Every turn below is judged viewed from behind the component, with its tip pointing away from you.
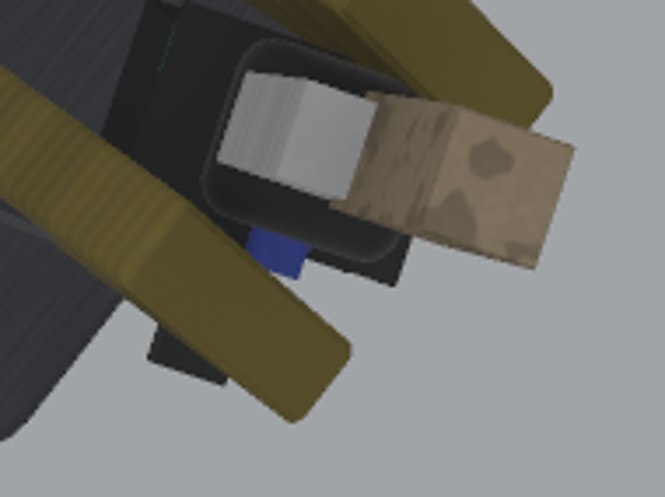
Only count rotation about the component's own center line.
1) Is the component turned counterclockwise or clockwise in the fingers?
Clockwise
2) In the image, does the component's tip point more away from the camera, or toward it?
Toward
